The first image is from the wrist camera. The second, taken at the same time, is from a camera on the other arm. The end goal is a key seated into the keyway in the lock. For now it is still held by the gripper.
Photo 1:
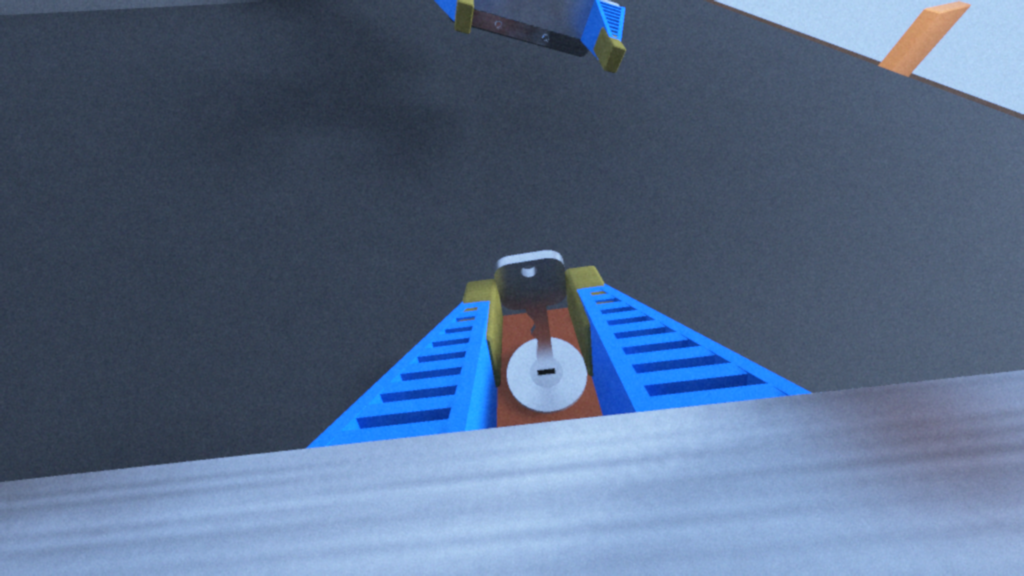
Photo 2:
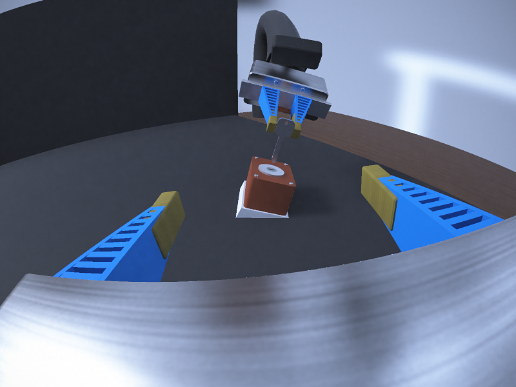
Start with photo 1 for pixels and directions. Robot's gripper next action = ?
Swing the key's tail end 5° toward the viewer, pivoting on its tip. Move the key 1.0 mm away from the viewer. Then slide it straight in.
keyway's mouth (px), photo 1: (546, 371)
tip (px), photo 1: (545, 364)
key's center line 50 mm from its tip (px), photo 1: (527, 262)
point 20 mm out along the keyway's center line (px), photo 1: (543, 345)
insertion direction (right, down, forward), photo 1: [0.12, 0.61, 0.78]
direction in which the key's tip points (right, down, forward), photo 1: [0.16, 0.67, 0.72]
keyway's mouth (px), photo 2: (271, 169)
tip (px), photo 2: (273, 162)
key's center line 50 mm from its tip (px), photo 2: (287, 120)
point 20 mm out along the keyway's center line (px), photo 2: (276, 153)
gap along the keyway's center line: 8.2 mm
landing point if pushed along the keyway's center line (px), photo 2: (271, 169)
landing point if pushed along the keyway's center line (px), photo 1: (546, 374)
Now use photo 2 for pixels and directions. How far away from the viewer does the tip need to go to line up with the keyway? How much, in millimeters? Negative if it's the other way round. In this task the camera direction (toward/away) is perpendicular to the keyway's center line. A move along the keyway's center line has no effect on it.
-1.0
